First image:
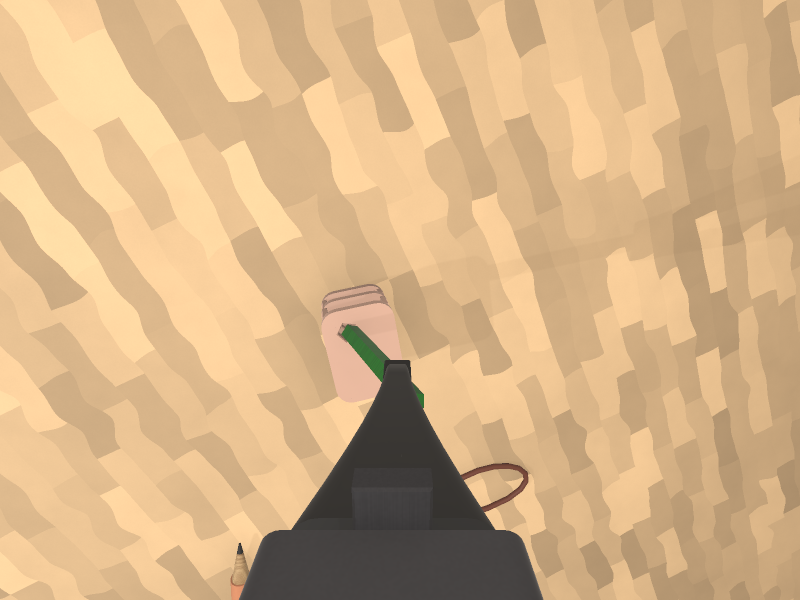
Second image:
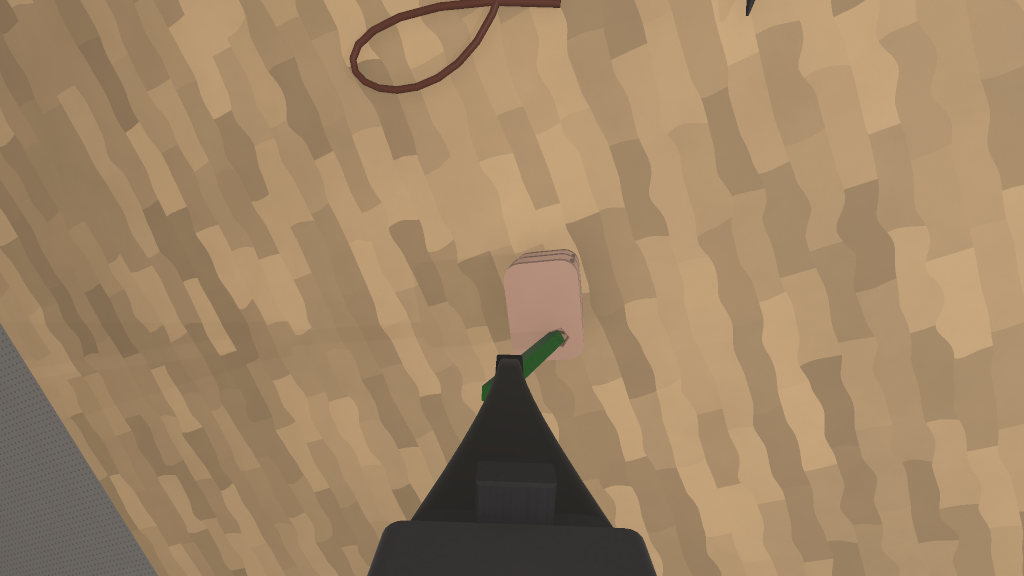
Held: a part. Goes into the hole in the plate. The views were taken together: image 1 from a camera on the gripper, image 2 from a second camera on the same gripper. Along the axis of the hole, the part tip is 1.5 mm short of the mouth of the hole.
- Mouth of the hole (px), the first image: (347, 332)
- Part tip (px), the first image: (350, 332)
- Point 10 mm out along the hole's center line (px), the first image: (348, 338)
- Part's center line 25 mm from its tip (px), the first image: (363, 347)
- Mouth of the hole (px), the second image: (558, 337)
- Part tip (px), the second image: (555, 338)
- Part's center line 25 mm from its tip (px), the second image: (542, 350)
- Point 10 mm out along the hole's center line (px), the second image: (557, 343)
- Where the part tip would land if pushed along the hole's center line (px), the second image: (556, 338)
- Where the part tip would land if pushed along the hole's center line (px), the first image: (350, 331)
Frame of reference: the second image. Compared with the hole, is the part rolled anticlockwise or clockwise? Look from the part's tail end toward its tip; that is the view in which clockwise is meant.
Clockwise
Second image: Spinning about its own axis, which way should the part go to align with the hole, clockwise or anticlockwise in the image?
It should go anticlockwise.
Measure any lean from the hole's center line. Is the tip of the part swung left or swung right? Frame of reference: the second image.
It's swung right.
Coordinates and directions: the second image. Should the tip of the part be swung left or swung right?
It should be swung left.
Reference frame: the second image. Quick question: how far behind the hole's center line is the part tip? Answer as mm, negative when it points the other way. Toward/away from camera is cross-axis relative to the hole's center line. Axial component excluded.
0.4
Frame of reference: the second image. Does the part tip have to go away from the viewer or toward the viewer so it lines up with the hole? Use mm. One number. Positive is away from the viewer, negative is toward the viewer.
-0.4
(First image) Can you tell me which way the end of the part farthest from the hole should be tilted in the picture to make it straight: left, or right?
Left
